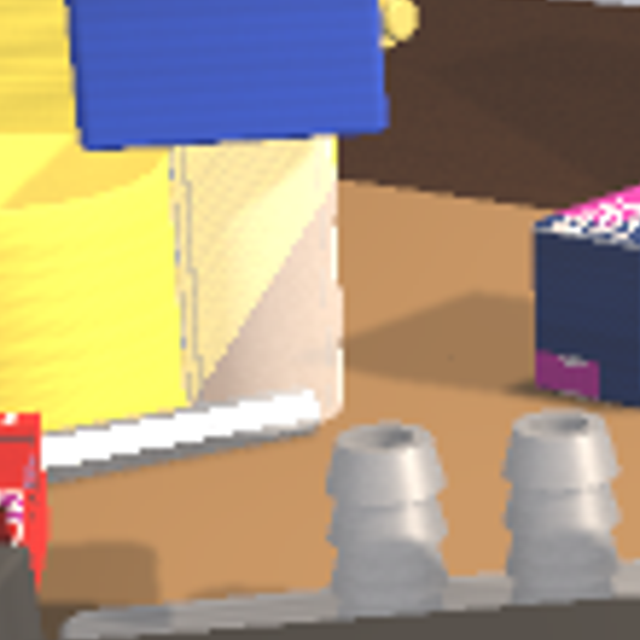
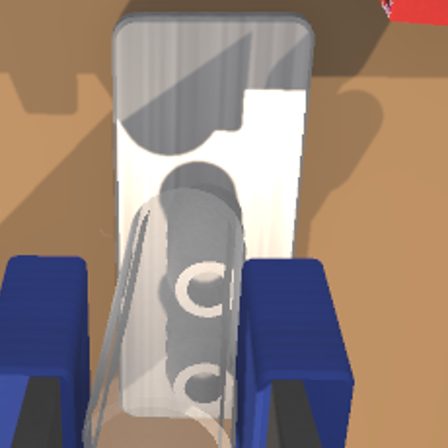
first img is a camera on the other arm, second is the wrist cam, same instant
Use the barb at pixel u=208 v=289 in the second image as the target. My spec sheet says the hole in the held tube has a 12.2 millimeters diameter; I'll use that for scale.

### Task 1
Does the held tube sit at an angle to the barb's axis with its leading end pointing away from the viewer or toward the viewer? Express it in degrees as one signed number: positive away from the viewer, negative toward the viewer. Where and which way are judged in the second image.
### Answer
+1
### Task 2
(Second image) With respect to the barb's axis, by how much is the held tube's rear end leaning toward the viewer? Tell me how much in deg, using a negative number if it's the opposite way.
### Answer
+1
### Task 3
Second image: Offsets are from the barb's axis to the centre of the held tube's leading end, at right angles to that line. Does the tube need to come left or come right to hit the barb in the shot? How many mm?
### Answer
Right, 2.7 mm
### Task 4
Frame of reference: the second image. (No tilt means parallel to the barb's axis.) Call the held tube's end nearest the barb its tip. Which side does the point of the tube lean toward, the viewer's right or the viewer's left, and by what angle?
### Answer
The viewer's right, 4°
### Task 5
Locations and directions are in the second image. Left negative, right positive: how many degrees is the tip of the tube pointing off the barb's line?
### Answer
4°
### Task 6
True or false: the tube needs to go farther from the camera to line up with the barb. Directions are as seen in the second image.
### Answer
True
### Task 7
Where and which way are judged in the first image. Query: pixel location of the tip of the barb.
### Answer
(383, 437)
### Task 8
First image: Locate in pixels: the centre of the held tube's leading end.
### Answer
(265, 406)
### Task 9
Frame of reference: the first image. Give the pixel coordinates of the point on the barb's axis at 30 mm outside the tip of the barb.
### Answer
(370, 143)
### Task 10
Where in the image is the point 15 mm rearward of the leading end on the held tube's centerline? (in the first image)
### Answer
(257, 260)
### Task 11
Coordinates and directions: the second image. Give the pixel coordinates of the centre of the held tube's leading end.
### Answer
(186, 238)
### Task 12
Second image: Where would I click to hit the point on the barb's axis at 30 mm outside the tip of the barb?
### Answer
(214, 430)
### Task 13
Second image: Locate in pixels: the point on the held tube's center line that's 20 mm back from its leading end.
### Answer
(174, 324)
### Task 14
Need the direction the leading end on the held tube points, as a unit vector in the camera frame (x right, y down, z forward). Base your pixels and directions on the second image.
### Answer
[0.12, -0.55, 0.83]
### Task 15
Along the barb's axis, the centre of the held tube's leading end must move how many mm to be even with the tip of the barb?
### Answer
5.2 mm
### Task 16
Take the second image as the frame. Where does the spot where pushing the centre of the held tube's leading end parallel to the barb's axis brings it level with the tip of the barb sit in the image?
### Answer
(185, 218)
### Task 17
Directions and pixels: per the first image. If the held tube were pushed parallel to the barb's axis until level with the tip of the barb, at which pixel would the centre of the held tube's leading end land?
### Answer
(268, 457)
